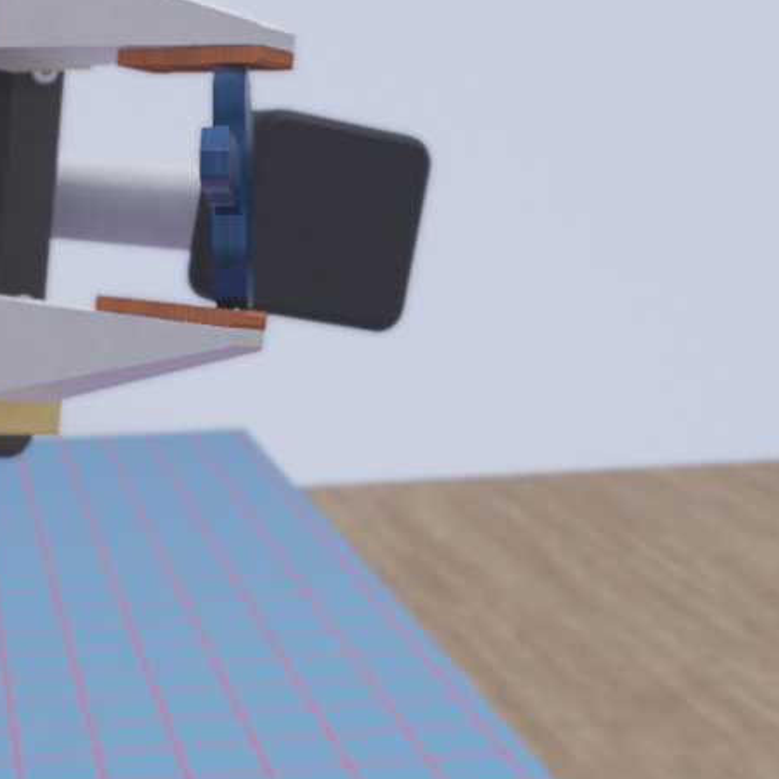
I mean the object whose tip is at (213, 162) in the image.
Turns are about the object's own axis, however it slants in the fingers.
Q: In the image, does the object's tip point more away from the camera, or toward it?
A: toward
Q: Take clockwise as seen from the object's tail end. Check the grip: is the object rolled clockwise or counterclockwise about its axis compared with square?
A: clockwise
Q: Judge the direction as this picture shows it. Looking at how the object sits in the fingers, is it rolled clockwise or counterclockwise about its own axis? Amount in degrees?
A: 6 degrees counterclockwise
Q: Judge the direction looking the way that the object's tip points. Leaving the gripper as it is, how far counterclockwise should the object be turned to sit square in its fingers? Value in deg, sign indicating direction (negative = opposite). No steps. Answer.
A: 6
